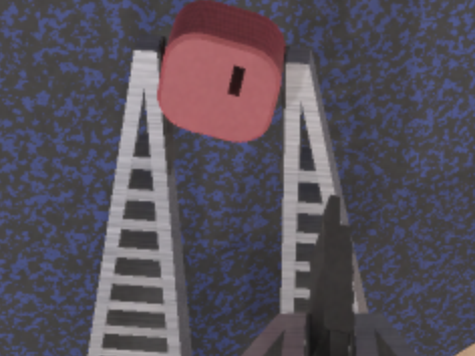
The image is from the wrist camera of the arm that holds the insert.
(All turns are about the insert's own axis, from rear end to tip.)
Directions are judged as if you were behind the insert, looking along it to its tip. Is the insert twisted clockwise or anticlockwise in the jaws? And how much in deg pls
17° clockwise
